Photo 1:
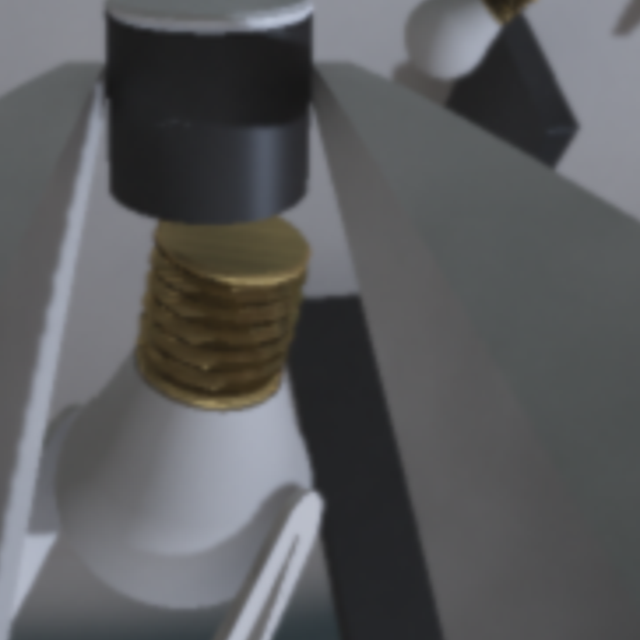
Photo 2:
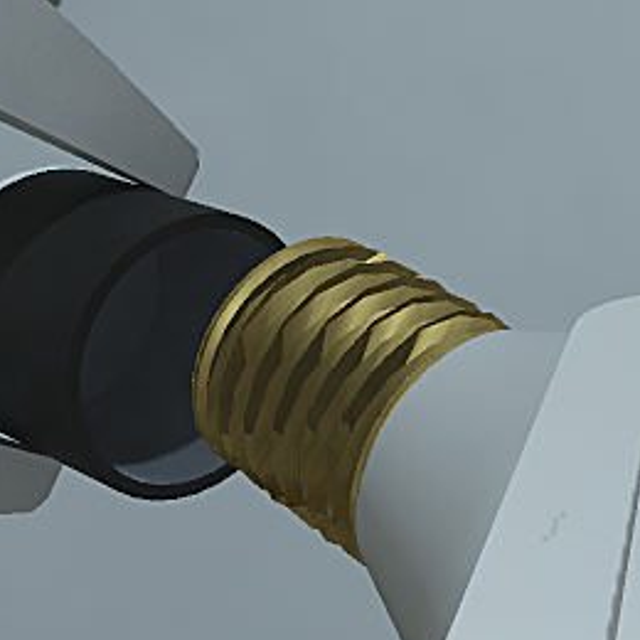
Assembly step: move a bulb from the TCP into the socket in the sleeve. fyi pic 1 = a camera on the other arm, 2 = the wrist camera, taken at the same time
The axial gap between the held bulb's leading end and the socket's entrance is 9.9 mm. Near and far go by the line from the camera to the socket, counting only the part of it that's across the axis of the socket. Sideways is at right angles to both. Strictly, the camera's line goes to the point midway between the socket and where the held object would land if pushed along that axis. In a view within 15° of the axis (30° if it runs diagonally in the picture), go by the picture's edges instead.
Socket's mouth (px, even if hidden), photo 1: (208, 184)
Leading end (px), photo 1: (234, 235)
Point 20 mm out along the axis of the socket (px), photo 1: (208, 299)
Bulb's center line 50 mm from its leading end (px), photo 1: (187, 464)
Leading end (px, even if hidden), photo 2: (292, 348)
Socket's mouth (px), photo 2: (195, 356)
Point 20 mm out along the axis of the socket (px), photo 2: (322, 405)
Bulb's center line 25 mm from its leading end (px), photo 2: (458, 455)
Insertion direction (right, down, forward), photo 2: [-0.78, -0.13, 0.61]
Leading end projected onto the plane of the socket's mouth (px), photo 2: (232, 326)
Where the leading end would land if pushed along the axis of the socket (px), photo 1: (235, 177)
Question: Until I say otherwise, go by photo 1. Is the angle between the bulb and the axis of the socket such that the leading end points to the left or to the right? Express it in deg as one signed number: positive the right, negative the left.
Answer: 9
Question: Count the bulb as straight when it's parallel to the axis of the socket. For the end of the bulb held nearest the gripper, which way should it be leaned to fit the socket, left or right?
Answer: right
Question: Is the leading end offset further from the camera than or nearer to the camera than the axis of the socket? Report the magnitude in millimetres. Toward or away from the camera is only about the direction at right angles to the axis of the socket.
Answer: Further, 3 mm
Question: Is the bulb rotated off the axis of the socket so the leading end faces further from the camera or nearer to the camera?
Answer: Nearer
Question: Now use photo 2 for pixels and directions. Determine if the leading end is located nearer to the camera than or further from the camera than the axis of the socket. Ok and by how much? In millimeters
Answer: Further, 3 mm
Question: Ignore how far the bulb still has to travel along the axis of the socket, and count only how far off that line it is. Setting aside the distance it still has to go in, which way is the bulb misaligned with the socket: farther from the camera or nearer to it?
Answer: Farther
